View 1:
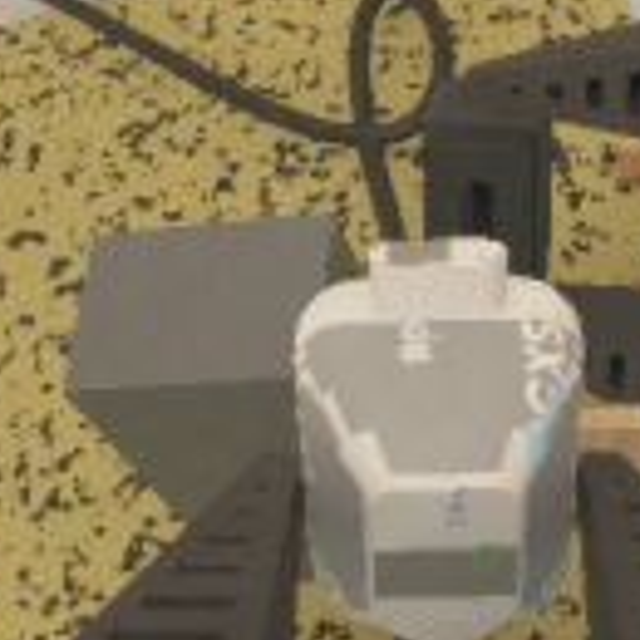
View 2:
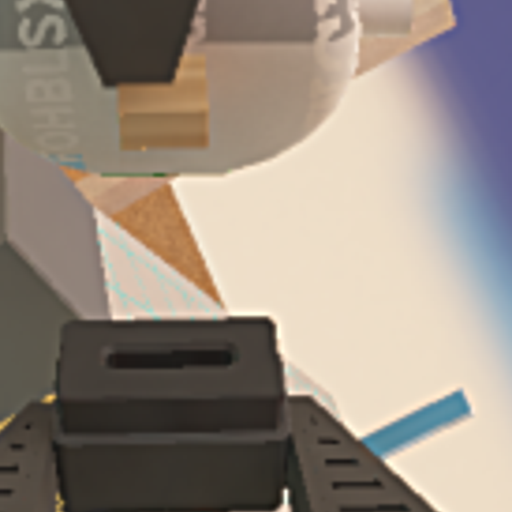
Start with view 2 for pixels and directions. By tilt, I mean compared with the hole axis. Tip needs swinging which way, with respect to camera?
Toward the camera.
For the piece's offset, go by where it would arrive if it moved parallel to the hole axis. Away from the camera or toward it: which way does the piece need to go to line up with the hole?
toward
